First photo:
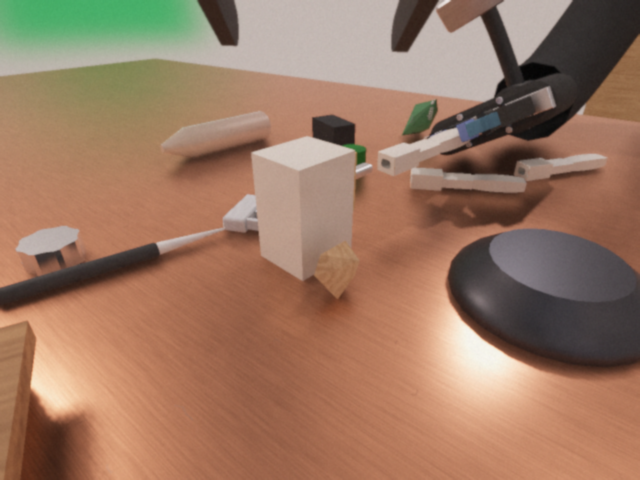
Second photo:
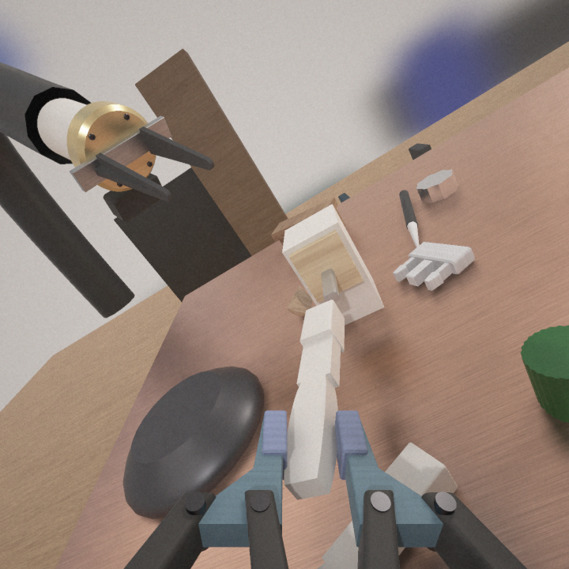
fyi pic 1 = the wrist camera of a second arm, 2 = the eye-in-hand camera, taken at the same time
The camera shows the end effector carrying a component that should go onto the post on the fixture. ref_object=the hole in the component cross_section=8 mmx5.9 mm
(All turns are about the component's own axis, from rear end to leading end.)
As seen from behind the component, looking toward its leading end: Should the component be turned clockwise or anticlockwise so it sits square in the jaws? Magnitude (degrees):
clockwise, 31 degrees
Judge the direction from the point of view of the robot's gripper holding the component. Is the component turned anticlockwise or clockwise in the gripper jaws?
anticlockwise
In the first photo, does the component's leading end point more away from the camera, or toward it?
toward
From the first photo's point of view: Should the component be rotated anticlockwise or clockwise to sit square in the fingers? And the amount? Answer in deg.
anticlockwise, 31 degrees
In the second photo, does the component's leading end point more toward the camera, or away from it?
away
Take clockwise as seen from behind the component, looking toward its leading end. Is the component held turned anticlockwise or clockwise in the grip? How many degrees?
anticlockwise, 31 degrees
